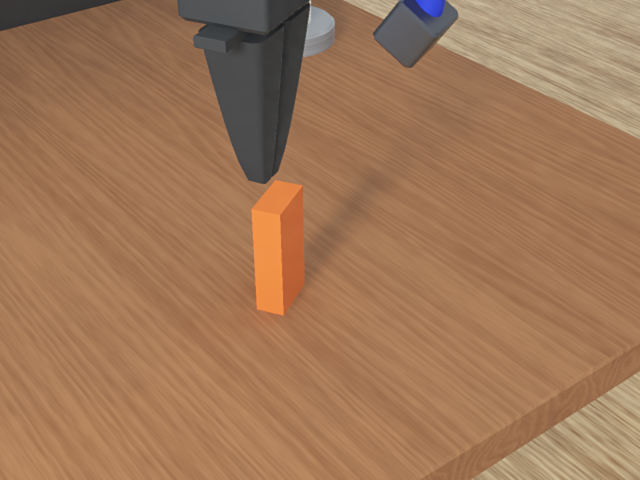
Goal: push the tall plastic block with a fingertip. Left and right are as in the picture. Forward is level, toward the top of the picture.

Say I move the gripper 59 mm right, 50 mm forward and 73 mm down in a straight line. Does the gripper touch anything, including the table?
No
